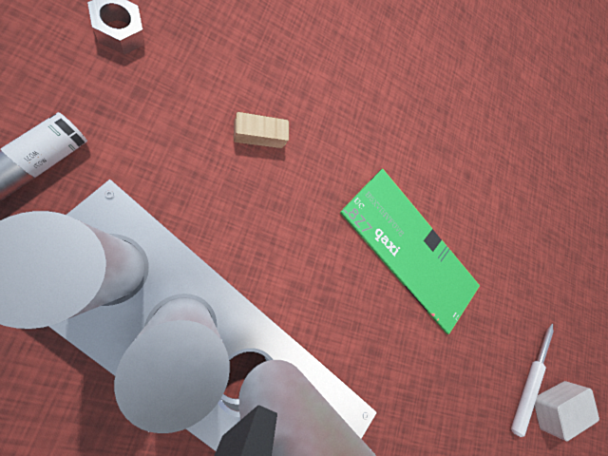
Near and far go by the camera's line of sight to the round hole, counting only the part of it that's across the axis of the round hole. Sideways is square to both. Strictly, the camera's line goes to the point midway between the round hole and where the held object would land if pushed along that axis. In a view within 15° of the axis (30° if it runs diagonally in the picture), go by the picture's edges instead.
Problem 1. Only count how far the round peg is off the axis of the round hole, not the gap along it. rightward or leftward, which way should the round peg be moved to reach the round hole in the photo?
leftward

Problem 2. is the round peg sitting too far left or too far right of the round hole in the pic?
too far right

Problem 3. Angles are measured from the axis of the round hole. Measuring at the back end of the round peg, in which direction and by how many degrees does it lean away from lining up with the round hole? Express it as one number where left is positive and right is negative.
+4°

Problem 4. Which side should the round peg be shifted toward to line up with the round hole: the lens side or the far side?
the far side

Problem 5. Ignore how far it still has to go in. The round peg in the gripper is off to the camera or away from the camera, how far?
To the camera, 3 mm.

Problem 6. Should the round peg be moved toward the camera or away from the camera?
away from the camera

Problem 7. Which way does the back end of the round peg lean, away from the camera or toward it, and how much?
Toward the camera, 6 degrees.

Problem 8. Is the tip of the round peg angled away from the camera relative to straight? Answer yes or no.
yes

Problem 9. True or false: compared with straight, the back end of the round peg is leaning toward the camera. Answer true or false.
true
